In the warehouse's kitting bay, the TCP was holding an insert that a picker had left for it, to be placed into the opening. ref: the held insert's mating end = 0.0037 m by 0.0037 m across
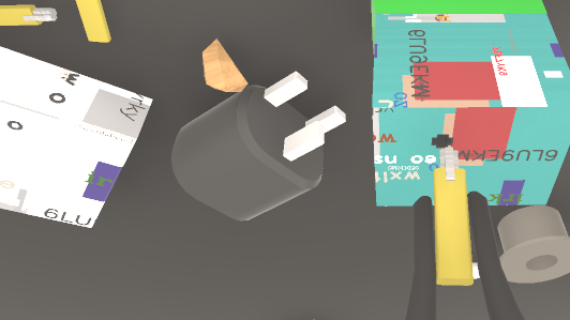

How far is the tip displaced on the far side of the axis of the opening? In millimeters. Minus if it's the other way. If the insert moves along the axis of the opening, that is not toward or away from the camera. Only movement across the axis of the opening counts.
-1
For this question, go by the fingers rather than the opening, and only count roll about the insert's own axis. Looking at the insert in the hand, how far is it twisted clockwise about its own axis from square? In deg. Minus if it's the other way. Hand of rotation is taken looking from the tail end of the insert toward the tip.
6
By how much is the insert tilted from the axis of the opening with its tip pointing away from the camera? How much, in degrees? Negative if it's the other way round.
-3
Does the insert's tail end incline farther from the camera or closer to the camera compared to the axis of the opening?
farther
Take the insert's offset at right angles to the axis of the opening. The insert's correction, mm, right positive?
-1 mm
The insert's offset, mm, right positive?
1 mm
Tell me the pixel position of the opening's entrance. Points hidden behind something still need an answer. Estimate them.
[442, 141]
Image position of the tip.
[448, 152]
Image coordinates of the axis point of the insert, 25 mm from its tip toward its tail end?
[453, 268]
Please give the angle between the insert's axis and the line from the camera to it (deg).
54 degrees
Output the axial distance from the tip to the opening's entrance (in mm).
4 mm
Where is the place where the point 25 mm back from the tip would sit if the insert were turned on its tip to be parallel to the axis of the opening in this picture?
[461, 265]
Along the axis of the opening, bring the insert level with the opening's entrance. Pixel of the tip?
[447, 139]
